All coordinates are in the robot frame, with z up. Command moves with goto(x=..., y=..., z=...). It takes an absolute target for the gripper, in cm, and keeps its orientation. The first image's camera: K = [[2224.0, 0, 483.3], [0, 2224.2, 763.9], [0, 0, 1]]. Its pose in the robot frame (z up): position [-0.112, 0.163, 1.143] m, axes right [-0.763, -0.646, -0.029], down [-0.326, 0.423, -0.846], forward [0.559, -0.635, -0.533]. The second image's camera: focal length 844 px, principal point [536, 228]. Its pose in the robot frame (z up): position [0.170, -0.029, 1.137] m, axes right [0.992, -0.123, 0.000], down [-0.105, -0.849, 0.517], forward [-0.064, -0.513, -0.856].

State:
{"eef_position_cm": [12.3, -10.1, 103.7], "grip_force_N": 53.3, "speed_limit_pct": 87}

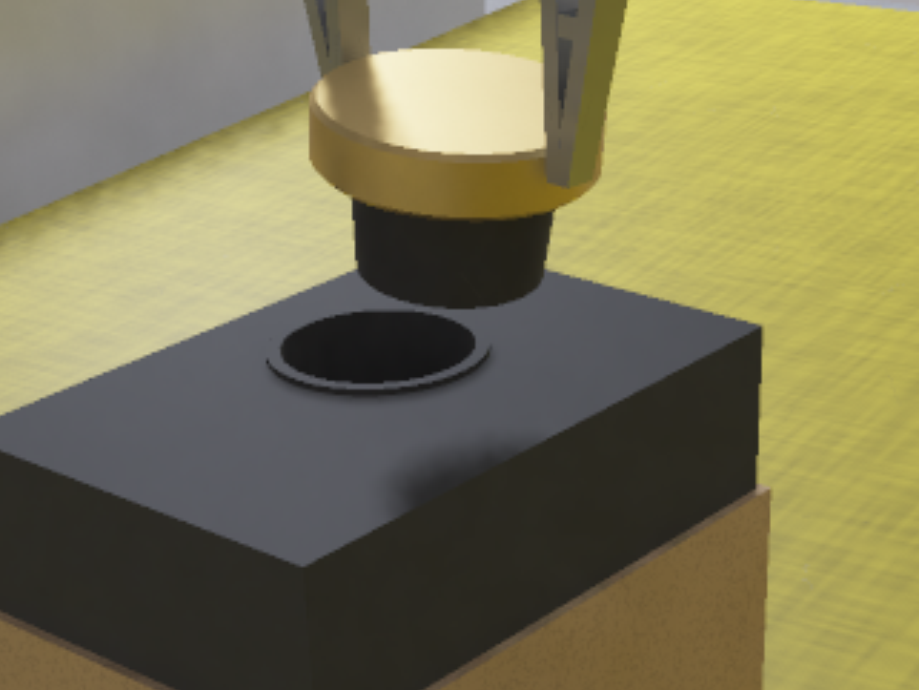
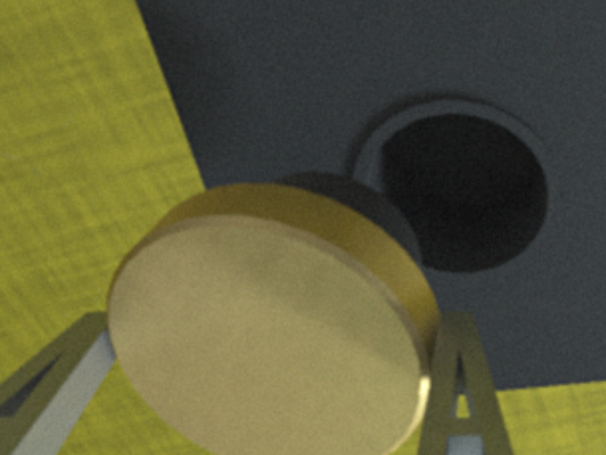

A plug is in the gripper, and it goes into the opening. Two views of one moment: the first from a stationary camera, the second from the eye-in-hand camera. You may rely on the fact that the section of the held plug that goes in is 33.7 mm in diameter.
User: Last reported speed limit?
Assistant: 87%

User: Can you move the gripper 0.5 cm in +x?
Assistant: goto(x=12.8, y=-10.1, z=103.7)
